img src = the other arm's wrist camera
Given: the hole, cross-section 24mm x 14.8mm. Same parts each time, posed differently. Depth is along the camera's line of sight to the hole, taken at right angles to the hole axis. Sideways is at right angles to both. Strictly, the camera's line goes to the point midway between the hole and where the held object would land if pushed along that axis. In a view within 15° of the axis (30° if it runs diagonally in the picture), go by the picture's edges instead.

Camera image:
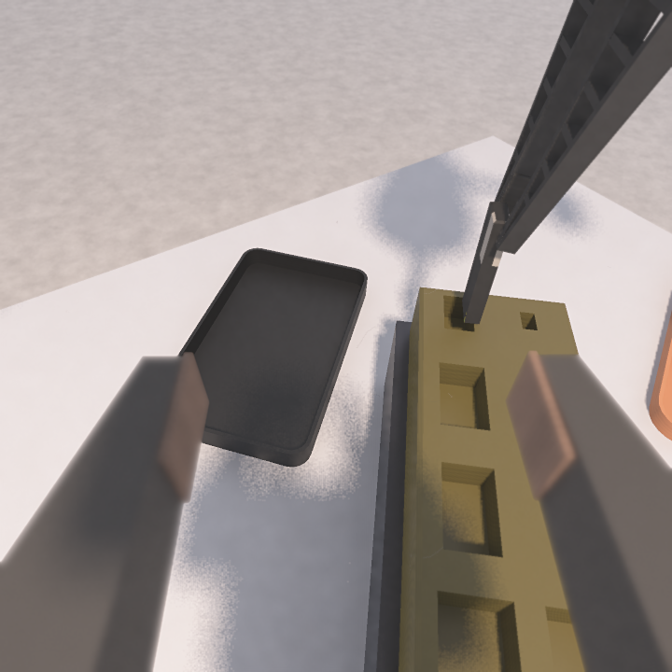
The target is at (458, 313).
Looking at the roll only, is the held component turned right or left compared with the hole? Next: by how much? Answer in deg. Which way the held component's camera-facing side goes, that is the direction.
0.0 degrees

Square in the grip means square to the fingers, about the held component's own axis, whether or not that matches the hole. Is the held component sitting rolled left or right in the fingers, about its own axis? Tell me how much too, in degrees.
0.0 degrees

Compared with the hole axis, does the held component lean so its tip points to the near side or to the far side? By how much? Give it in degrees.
1.8 degrees to the near side

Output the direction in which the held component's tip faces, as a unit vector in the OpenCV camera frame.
[-0.02, 0.70, 0.72]

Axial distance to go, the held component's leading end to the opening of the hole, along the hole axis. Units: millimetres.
0.5 mm

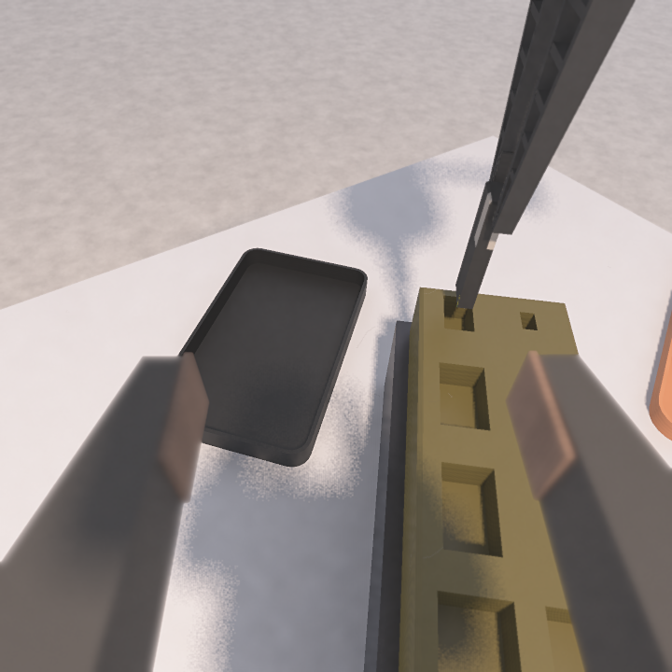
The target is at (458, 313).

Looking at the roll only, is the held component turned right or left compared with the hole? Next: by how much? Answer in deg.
0.0 degrees

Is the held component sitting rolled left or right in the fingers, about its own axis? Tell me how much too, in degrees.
0.0 degrees

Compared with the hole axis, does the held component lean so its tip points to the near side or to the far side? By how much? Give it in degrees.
0.0 degrees

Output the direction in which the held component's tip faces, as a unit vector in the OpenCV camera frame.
[-0.04, 0.67, 0.75]

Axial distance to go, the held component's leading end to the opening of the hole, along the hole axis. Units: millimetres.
10.8 mm

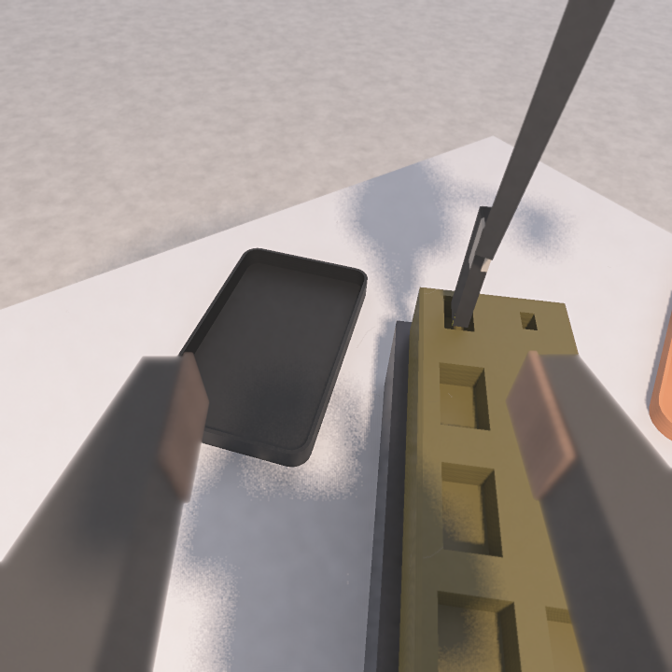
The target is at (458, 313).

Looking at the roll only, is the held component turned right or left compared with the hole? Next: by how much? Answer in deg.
0.0 degrees

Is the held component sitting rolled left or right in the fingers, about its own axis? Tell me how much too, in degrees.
18.0 degrees right

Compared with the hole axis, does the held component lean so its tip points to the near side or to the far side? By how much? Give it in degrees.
0.5 degrees to the near side

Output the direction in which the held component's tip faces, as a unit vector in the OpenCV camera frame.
[-0.04, 0.67, 0.74]

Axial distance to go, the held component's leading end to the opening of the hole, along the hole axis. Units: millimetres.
0.2 mm

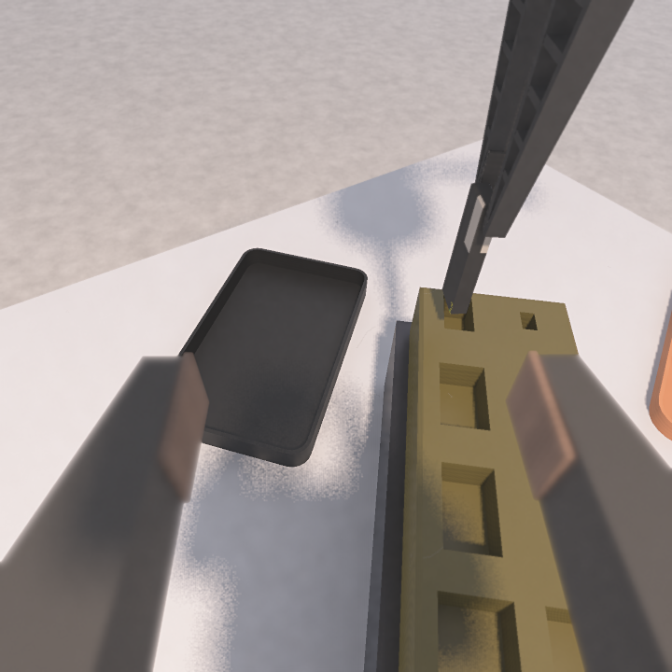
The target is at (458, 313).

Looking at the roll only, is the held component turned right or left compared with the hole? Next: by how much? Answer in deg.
11.8 degrees right

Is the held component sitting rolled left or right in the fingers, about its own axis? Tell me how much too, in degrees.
6.7 degrees right

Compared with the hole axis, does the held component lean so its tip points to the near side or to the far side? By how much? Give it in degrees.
0.5 degrees to the far side

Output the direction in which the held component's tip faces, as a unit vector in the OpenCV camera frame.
[-0.04, 0.66, 0.75]

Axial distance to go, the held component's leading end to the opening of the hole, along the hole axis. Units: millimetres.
15.2 mm

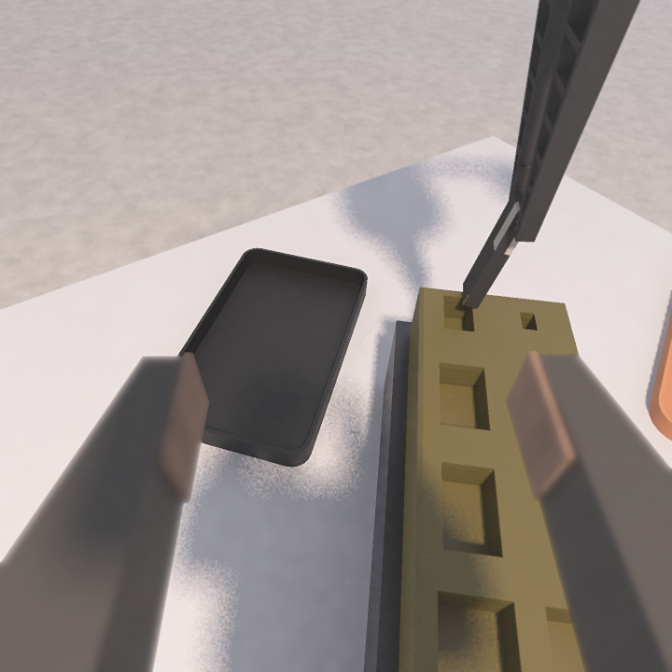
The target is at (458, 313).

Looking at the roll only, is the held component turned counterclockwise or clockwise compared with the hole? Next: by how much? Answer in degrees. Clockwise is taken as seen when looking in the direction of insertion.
2.1 degrees clockwise

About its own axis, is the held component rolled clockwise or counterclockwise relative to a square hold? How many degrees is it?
2.1 degrees clockwise

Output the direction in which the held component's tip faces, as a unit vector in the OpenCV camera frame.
[-0.20, 0.64, 0.74]

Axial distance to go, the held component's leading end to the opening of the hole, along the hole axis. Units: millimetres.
1.5 mm

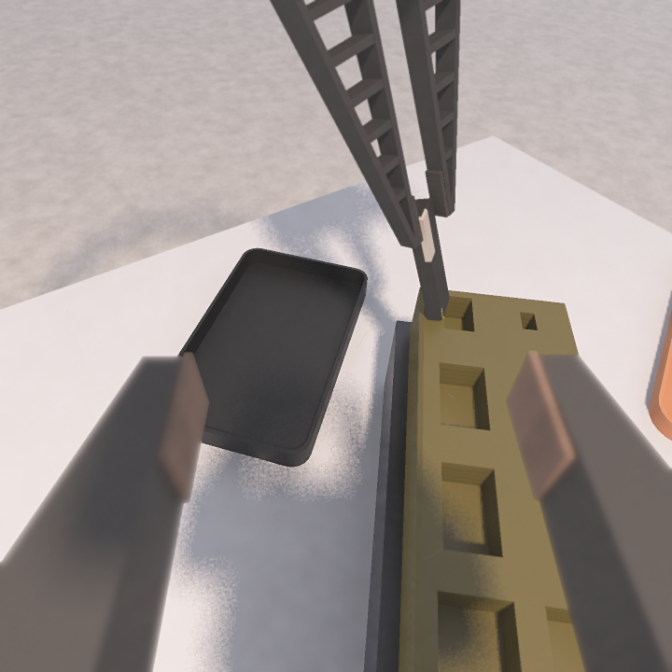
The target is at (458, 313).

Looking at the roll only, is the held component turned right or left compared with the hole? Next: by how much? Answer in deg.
13.1 degrees left

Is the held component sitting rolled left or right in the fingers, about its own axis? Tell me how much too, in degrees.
21.8 degrees right

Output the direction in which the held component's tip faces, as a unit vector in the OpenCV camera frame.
[0.28, 0.71, 0.64]

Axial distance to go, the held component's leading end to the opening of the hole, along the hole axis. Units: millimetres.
1.2 mm

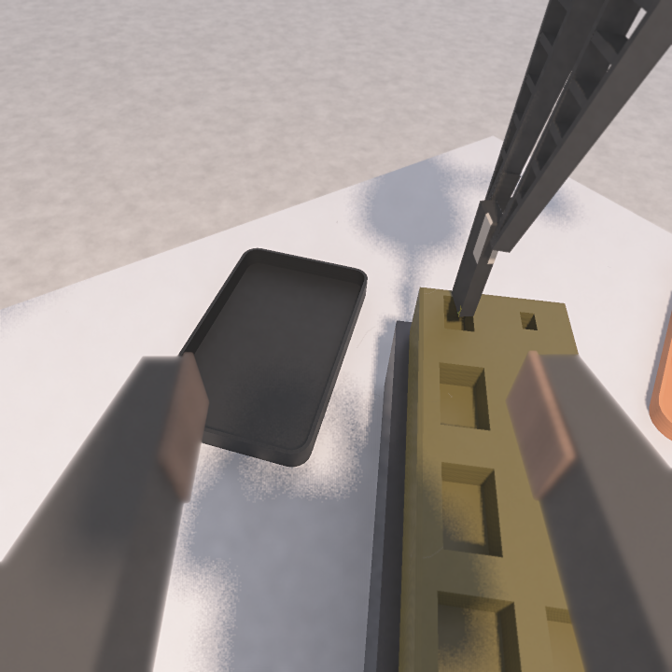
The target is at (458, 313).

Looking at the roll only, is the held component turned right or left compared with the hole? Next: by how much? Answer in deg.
11.9 degrees right

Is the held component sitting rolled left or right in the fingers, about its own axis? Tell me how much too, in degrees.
8.0 degrees right

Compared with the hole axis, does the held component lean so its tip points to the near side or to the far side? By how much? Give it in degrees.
3.0 degrees to the far side

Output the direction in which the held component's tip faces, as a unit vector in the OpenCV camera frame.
[-0.03, 0.62, 0.78]

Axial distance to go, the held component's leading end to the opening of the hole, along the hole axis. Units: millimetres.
0.7 mm
